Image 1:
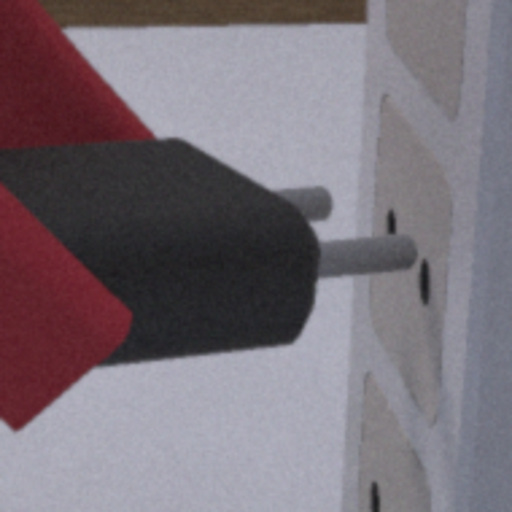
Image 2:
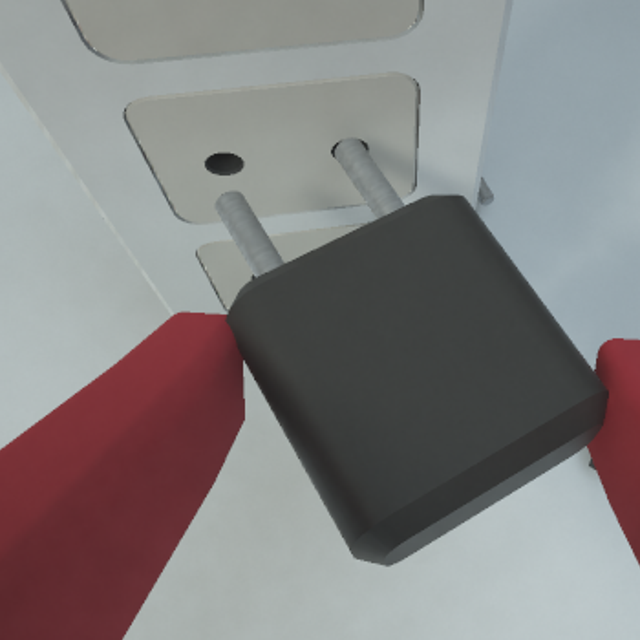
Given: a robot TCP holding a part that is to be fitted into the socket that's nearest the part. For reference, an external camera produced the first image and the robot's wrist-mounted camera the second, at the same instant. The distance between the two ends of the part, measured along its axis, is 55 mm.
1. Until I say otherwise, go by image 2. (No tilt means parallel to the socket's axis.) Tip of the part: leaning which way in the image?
Left
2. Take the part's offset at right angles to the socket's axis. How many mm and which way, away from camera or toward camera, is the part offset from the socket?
3.9 mm toward the camera.
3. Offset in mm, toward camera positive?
3.9 mm
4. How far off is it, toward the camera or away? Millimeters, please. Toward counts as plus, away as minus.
+3.9 mm
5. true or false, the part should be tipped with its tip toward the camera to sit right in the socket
true
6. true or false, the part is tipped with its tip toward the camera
false
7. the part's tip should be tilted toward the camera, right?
yes
